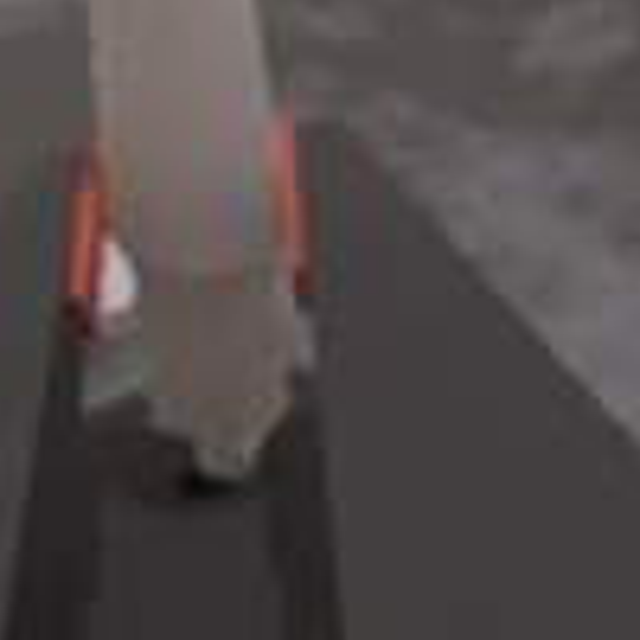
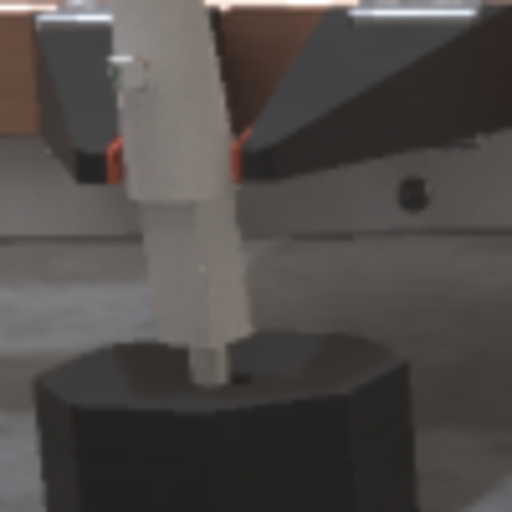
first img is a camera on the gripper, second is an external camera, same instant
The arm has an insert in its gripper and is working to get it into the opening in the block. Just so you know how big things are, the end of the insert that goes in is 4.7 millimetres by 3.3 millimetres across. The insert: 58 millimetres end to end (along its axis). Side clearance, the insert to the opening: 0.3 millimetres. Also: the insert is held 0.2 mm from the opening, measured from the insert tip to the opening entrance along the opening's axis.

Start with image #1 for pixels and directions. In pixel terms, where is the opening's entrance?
[206, 481]
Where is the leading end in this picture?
[227, 464]
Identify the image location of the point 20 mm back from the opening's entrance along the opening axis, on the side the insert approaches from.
[164, 287]
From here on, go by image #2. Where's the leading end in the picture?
[211, 381]
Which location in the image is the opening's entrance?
[229, 380]
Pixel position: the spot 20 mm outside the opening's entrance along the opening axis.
[215, 213]
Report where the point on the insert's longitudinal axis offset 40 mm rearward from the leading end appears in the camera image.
[163, 46]
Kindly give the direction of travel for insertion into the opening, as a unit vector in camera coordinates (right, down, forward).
[0.02, 0.96, 0.28]
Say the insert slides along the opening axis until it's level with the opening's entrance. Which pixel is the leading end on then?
[212, 383]
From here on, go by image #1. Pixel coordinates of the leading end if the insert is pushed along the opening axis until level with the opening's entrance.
[228, 466]
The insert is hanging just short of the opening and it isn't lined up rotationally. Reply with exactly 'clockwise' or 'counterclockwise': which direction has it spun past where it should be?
clockwise
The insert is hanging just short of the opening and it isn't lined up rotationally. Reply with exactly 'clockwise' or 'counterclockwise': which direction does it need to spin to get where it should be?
counterclockwise
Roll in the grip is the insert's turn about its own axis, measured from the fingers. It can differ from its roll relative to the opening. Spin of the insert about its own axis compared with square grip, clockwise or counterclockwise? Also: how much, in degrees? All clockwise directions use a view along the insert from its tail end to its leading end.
Hard to tell from this view: probably between 51° clockwise and 12° clockwise. A closer look or another angle would help.
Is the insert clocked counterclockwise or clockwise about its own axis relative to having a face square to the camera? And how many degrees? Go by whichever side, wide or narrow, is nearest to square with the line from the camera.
Unclear from this view: probably between 41° clockwise and 2° clockwise. A closer look or another angle would help.
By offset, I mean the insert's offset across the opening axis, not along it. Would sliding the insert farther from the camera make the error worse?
Yes
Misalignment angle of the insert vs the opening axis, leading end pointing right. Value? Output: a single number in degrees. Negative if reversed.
-3
